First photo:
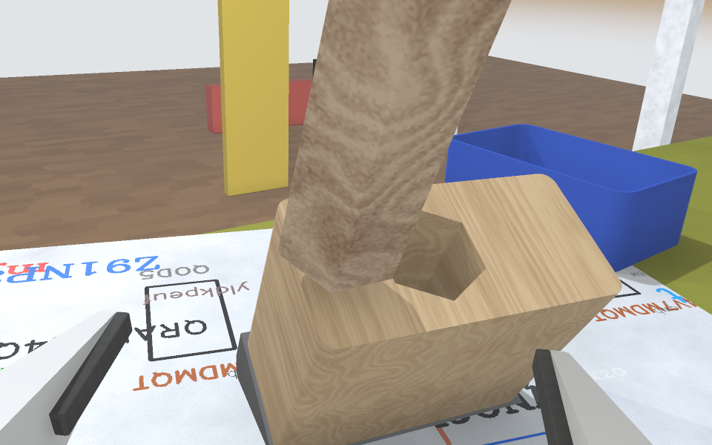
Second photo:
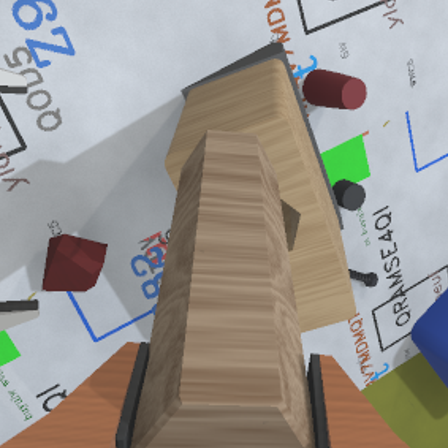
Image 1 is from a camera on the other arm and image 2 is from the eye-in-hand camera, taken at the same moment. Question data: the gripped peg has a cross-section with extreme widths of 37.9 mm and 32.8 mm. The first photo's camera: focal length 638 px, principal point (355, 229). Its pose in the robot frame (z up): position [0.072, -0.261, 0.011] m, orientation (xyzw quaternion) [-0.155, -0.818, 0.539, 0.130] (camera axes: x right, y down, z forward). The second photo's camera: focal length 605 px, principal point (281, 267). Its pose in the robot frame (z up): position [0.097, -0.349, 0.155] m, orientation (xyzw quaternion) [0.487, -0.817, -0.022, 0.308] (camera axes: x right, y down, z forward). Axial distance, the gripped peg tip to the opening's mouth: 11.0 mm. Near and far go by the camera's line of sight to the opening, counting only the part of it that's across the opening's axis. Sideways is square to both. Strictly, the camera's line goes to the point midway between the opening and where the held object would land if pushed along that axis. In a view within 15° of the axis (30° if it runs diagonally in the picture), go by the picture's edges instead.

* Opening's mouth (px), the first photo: (430, 251)
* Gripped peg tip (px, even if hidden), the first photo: (338, 243)
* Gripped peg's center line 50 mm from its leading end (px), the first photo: (380, 106)
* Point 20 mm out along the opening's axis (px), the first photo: (451, 211)
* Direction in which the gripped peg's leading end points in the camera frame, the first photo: [-0.22, 0.66, 0.72]
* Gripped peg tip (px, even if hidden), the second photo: (229, 170)
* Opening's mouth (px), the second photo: (260, 226)
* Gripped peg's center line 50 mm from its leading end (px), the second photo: (228, 230)
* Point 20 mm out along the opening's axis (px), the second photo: (259, 250)
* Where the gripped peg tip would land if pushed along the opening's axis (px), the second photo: (230, 159)
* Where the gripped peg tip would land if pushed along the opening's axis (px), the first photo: (330, 265)

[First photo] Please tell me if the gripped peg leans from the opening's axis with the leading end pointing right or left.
Right

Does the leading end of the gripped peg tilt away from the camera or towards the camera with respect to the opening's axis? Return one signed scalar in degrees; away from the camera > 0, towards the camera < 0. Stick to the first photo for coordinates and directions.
-2

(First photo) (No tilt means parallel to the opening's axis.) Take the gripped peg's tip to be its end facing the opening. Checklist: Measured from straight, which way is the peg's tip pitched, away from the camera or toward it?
The tip is pitched 2° toward the camera.

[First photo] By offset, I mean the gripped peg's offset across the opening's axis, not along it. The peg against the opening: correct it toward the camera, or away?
away

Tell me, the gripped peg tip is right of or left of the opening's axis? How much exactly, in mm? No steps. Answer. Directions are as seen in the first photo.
Left, 26.4 mm

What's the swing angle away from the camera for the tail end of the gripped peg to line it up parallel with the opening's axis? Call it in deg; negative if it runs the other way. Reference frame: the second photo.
1

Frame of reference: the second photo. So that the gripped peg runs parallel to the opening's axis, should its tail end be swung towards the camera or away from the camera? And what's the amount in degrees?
Away, 1°

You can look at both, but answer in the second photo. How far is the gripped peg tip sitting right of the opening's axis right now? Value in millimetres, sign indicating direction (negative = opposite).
-14.5

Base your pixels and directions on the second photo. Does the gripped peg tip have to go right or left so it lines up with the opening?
Right
